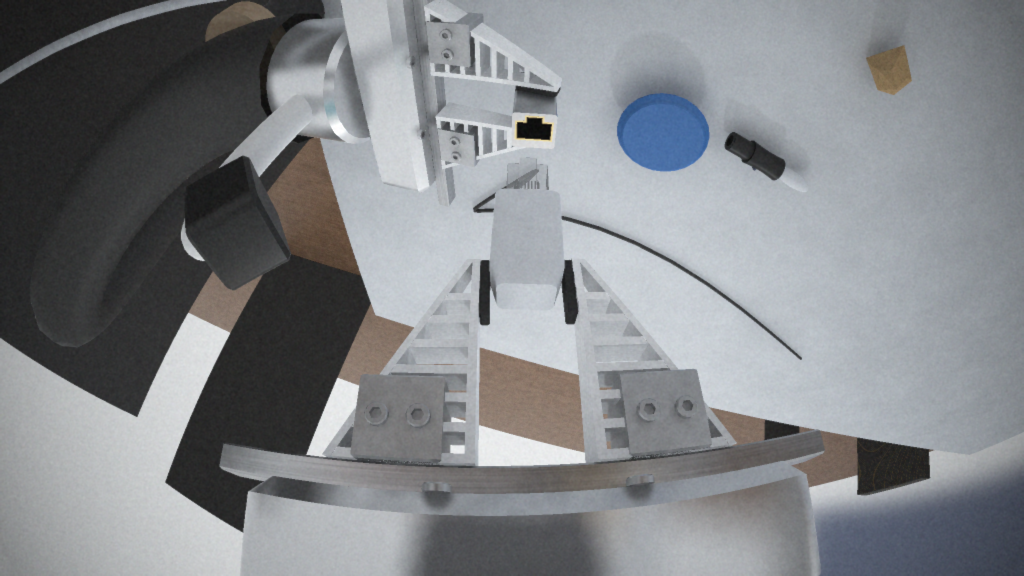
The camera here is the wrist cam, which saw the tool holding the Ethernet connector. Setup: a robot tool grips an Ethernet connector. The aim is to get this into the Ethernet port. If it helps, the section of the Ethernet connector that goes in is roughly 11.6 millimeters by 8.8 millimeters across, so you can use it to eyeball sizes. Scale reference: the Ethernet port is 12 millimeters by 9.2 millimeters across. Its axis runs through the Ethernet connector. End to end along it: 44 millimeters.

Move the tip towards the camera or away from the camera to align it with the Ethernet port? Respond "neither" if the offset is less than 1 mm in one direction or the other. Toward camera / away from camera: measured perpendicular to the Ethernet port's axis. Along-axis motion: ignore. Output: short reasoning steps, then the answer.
Tip at [527, 171], Ethernet port at [533, 131]
Gap along the axis ≈ 26.2 mm
Pushed straight in, it lands at [529, 123]
Its miss has a component of 7.1 px towards the camera
Scale that way ≈ 2.36 px/mm
Offset = 7.1 / 2.36 = 3.0 mm
Answer: Away
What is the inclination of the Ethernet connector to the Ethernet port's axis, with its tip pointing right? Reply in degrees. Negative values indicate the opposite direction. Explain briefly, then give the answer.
Tip at [527, 171]
30 mm back along its center line: [526, 249]
If it were straight, that would be at [523, 248]
The difference has a component of 3.6 px right
At about 4.02 px/mm, that's 3.6 / 4.02 = 0.9 mm
Its tail end leans asin(0.9 / 30) = 2° that way, so its tip points left
Answer: -2
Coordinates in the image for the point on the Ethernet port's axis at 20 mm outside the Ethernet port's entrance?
[532, 166]
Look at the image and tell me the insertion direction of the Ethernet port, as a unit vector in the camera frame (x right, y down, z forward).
[0.06, -0.83, 0.56]
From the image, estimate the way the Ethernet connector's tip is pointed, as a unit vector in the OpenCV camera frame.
[0.03, -0.83, 0.56]
